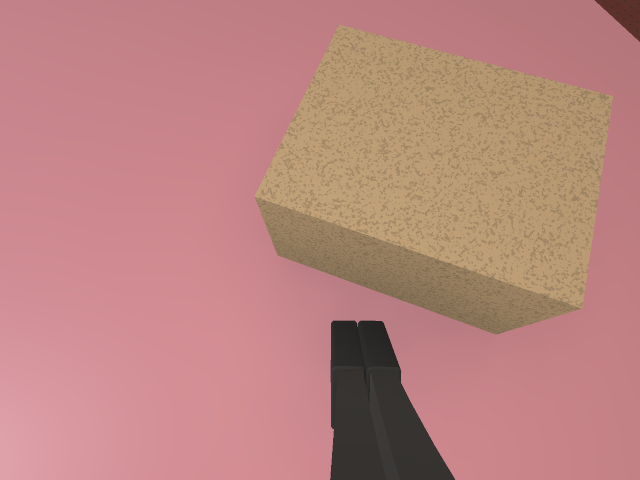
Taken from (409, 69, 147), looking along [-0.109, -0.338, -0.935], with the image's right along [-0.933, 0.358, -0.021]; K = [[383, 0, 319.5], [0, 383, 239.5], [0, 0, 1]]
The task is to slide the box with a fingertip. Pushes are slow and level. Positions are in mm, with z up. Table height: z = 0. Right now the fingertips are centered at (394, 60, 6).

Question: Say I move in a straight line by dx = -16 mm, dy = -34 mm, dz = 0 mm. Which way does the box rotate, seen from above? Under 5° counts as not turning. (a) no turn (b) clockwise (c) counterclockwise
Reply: b

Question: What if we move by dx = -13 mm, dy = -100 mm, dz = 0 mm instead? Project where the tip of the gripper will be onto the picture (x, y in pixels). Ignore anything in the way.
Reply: (296, 120)

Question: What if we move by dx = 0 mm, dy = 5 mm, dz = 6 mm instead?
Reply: (363, 356)
